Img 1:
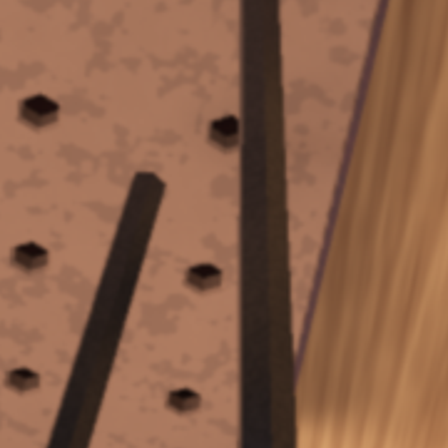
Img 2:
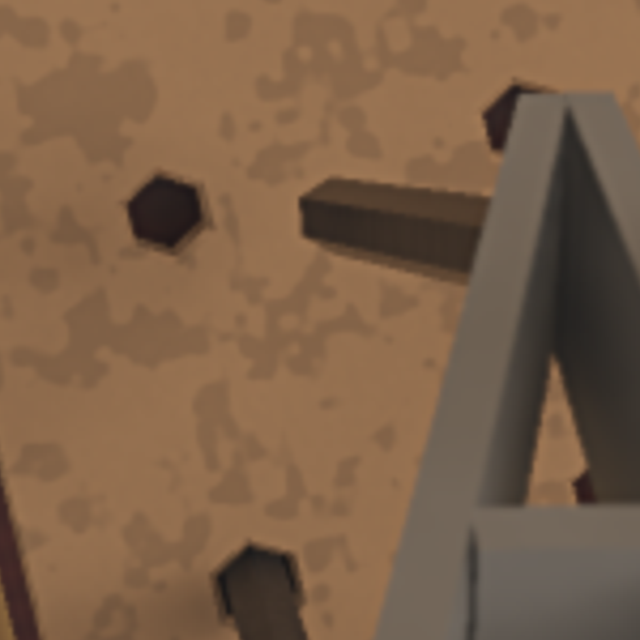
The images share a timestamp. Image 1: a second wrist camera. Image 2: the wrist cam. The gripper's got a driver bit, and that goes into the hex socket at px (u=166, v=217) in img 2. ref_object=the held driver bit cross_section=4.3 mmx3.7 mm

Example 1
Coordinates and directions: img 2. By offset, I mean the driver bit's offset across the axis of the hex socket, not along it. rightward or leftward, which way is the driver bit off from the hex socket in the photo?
rightward
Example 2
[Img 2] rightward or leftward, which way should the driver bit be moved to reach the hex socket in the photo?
leftward
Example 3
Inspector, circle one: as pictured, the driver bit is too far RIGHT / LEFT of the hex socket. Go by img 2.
Right
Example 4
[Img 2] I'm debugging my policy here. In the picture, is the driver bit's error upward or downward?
Upward
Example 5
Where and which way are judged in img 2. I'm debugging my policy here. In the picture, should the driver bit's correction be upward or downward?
Downward
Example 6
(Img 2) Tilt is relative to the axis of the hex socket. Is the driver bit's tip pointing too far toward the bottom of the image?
Yes
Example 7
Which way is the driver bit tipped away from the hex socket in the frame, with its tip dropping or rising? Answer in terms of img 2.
dropping
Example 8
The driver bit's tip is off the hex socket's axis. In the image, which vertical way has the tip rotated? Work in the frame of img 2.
Down
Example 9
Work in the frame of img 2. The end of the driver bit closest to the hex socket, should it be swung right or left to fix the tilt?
It should be swung right.
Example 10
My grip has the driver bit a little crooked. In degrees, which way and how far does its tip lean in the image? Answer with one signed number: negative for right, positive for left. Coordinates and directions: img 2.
6°
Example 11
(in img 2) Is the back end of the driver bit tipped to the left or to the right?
right
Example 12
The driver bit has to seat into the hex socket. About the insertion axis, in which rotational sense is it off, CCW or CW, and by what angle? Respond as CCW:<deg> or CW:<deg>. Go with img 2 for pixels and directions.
CW:13
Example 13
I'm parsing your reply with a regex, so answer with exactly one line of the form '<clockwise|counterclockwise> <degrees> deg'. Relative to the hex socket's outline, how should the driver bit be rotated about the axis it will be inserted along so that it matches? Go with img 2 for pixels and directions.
counterclockwise 13 deg
